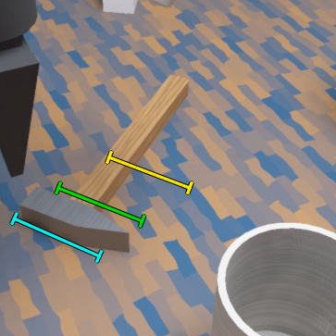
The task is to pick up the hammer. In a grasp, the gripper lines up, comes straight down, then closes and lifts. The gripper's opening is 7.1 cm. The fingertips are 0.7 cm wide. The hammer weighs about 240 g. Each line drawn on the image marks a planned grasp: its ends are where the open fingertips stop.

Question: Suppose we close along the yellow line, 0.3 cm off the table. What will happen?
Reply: It swings in the fingers, since they grip too far from its center of mass.
